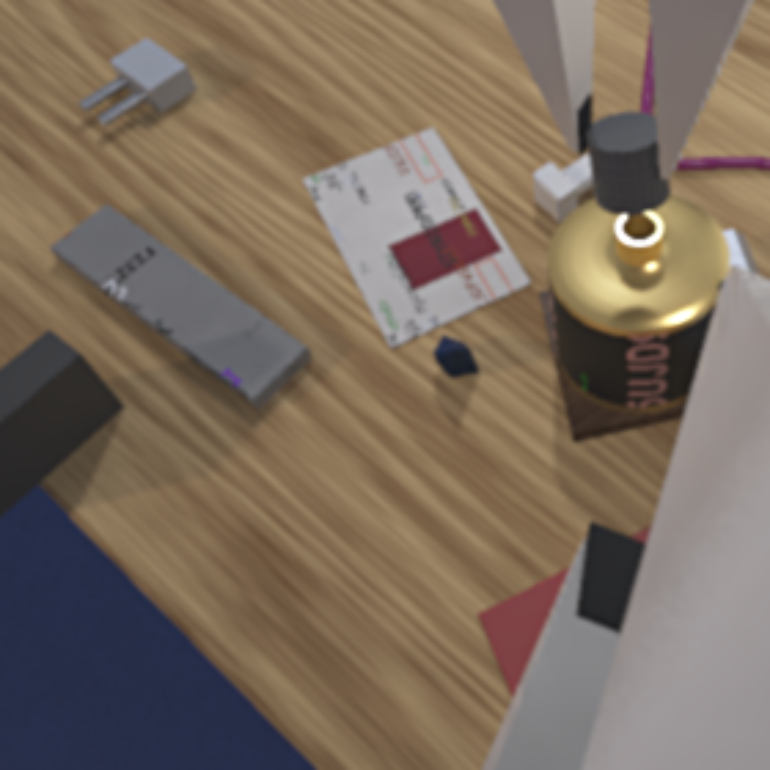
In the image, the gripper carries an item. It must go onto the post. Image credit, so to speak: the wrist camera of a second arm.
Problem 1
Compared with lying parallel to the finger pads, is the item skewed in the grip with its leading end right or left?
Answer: Right
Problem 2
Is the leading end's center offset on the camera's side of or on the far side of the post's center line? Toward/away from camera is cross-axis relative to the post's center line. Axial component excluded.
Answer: Camera's side
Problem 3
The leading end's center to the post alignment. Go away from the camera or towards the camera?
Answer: Away
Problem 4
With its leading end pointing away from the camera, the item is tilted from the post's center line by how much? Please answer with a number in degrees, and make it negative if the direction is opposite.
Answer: -13
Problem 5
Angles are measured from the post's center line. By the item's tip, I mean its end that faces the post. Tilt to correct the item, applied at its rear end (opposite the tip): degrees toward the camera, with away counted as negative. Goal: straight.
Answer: 13°
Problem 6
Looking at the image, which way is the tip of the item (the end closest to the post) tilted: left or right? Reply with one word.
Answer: right
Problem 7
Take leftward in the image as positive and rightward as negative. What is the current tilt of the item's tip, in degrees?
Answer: -6°
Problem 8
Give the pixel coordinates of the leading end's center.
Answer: (632, 194)
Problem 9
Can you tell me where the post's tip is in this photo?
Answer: (639, 227)
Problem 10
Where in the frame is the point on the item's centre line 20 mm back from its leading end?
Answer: (625, 134)
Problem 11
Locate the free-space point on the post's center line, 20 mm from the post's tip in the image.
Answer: (639, 182)
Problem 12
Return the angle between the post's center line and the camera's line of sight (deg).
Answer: 41°
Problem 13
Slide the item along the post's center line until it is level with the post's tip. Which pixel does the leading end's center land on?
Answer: (633, 245)
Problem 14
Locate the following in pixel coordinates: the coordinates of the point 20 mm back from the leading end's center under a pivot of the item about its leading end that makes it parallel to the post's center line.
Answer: (632, 144)
